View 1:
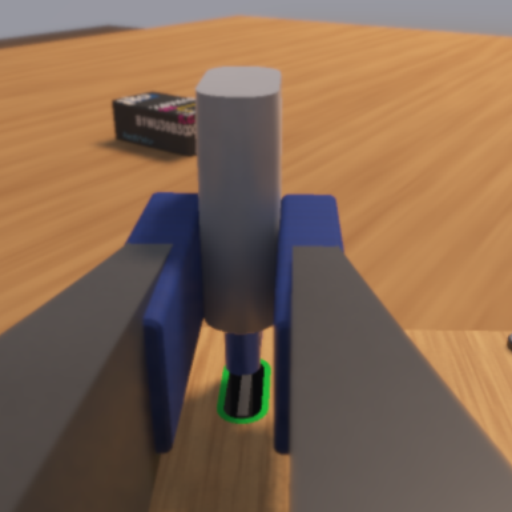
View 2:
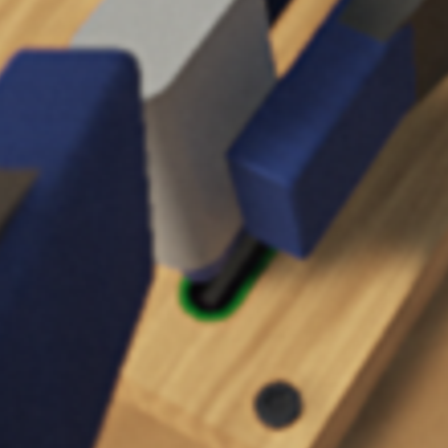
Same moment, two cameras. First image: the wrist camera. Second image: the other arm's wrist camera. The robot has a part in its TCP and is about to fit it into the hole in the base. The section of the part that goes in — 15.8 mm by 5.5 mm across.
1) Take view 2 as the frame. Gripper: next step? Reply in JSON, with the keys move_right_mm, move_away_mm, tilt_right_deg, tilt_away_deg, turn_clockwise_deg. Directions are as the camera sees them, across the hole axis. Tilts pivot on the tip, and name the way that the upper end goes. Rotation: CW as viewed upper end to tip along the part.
{"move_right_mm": 0.1, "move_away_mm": -0.1, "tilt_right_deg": 0, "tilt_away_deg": 0, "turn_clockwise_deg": 0}
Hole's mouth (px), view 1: (245, 387)
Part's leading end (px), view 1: (244, 348)
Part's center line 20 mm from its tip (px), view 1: (243, 235)
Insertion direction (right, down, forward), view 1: [-0.01, 0.90, 0.44]
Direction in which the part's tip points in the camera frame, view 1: [-0.02, 0.90, 0.44]
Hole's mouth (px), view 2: (235, 257)
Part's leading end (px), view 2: (225, 226)
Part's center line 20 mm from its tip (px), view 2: (198, 137)
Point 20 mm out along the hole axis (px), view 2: (211, 175)
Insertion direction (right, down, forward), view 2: [0.01, 0.46, 0.89]
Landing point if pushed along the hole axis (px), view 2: (234, 256)
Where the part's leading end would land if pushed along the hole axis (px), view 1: (245, 387)
